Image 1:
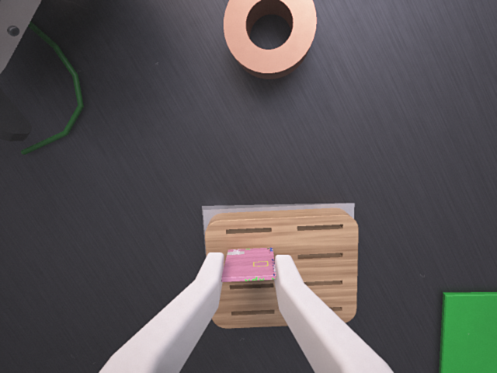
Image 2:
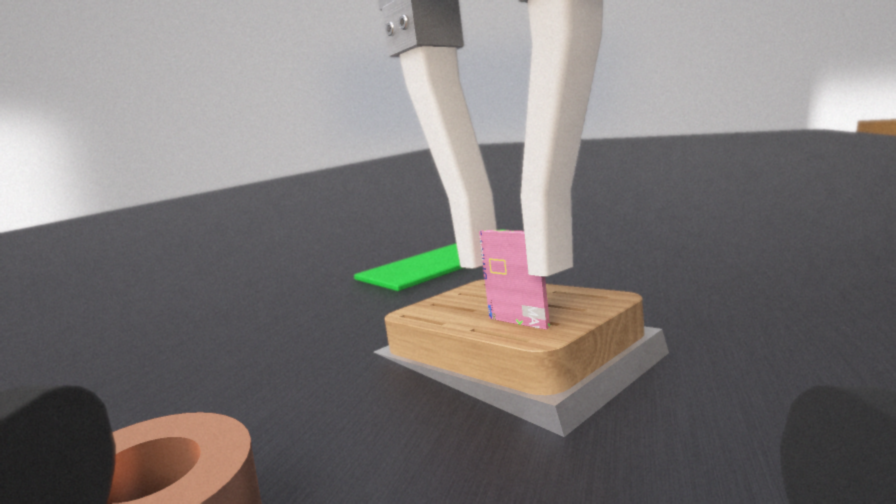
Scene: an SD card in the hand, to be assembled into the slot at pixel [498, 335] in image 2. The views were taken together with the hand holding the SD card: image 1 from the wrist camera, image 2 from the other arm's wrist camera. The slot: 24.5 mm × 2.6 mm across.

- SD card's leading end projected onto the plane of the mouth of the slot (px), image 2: (518, 324)
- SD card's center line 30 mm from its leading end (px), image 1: (248, 276)
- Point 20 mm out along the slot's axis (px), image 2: (491, 275)
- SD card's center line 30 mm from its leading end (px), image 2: (509, 237)
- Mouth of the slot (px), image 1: (248, 230)
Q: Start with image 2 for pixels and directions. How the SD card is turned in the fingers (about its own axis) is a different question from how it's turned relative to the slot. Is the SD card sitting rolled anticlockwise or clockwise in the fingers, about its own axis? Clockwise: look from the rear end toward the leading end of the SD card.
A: Anticlockwise
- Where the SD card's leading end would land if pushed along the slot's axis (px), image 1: (250, 249)
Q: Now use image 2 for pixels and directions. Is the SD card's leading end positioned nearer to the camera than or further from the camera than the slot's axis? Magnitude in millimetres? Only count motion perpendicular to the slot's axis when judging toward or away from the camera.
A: Further, 8 mm
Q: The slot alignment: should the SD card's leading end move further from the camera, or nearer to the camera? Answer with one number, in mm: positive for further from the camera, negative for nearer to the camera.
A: -8
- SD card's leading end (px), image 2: (518, 323)
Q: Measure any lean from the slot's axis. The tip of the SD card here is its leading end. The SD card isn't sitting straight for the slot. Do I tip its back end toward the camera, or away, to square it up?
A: Away
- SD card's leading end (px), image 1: (250, 250)
